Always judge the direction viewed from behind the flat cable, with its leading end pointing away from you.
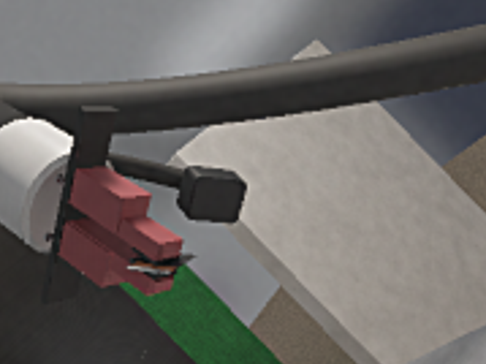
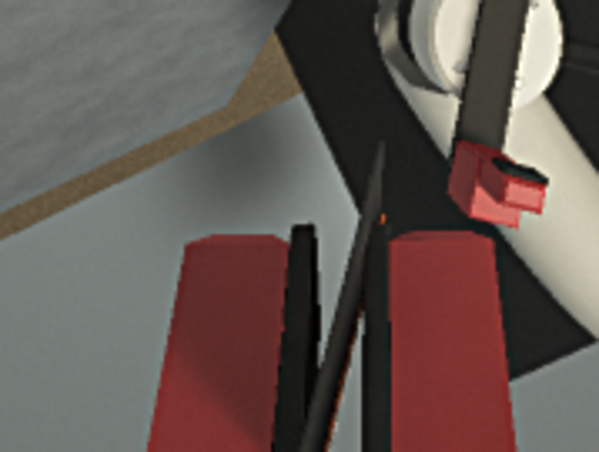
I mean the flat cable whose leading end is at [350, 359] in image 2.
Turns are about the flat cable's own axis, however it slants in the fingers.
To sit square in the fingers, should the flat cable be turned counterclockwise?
yes
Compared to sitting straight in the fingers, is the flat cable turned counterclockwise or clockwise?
clockwise
